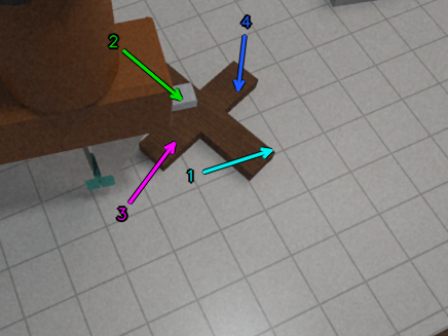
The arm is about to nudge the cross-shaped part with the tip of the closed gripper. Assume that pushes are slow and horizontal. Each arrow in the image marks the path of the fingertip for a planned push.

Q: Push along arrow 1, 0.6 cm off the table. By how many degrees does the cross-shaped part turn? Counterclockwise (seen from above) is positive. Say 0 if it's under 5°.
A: 27

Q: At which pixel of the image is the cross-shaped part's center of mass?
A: (199, 114)

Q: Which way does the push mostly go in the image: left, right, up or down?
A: right

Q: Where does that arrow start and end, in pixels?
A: From (204, 172) to (270, 150)
